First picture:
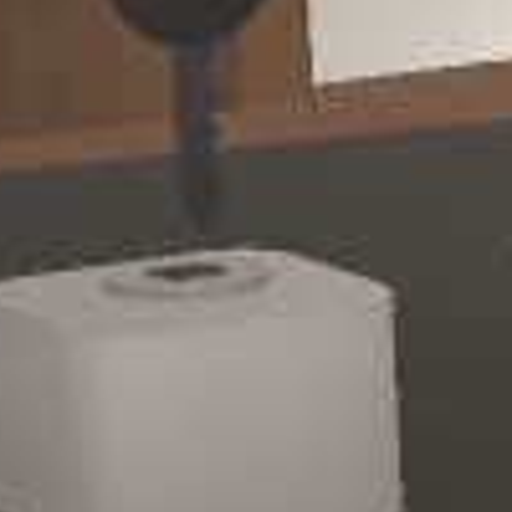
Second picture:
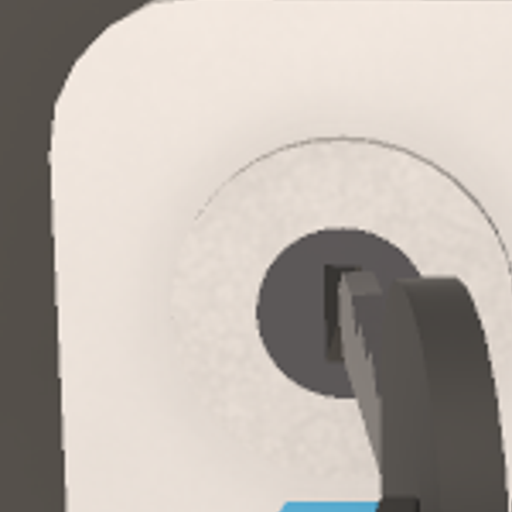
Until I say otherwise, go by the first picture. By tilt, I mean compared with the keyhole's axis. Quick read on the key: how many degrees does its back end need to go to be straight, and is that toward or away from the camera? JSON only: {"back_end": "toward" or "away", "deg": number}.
{"back_end": "away", "deg": 11}

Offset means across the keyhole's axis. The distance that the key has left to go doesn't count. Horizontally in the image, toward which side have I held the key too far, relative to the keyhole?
The right.

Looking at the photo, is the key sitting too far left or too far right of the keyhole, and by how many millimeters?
Too far right, 3 mm

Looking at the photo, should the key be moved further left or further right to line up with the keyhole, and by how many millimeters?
Further left, 3 mm
